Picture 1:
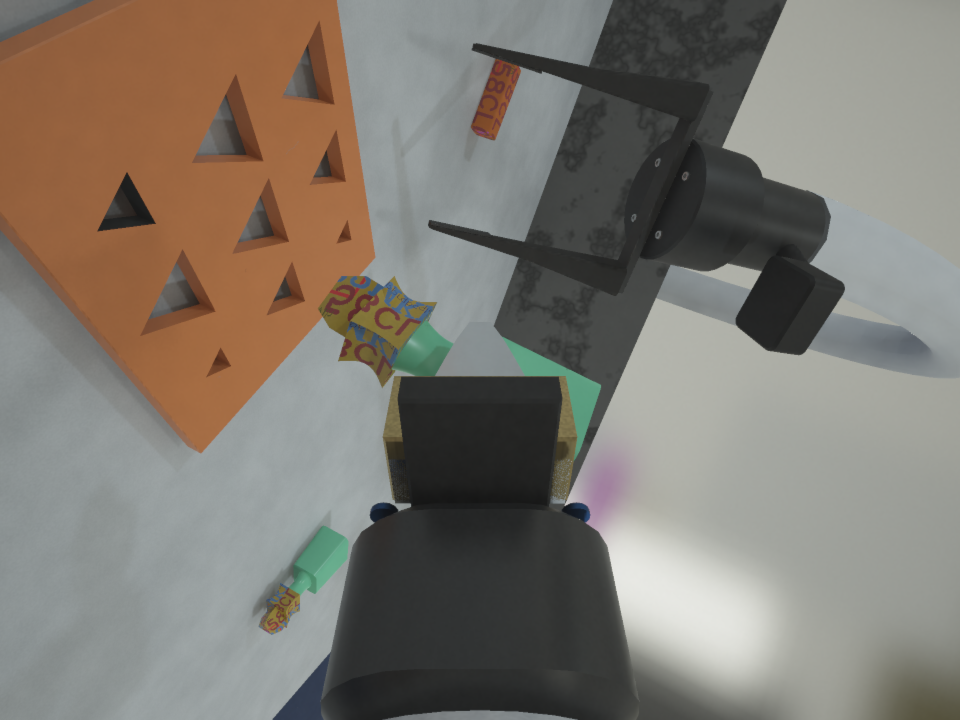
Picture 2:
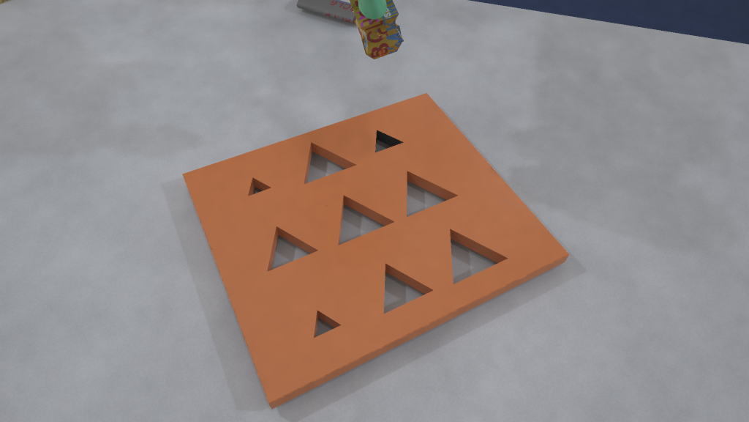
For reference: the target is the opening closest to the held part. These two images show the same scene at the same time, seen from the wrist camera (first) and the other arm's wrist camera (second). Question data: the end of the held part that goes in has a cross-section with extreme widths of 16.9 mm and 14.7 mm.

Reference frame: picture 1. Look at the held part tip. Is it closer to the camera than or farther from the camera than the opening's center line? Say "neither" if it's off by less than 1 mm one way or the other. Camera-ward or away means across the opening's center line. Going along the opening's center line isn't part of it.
Farther
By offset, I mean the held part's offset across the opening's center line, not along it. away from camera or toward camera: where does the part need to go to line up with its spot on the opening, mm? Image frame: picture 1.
toward camera, 8.0 mm
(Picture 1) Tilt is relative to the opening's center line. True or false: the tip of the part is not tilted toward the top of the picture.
False
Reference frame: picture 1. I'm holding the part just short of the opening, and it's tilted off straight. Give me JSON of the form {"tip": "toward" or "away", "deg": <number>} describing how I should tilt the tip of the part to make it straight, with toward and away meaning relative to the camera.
{"tip": "away", "deg": 13}
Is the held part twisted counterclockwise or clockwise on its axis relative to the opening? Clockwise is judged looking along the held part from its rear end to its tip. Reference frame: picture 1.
Clockwise
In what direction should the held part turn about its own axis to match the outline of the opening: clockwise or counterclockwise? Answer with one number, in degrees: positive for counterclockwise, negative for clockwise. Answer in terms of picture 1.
13
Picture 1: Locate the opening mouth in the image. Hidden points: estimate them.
(127, 209)
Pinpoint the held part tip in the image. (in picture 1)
(331, 296)
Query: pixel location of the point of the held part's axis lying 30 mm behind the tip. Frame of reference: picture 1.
(426, 354)
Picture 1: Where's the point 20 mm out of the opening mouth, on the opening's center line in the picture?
(182, 233)
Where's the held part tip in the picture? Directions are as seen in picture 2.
(383, 51)
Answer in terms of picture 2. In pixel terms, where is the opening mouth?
(385, 141)
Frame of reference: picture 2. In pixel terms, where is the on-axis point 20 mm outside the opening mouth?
(386, 114)
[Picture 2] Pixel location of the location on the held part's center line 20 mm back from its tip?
(374, 14)
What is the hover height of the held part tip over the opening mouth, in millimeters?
63.8 mm
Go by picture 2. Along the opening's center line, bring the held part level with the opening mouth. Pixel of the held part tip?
(379, 150)
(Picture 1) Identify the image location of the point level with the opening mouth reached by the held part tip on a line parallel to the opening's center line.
(150, 217)
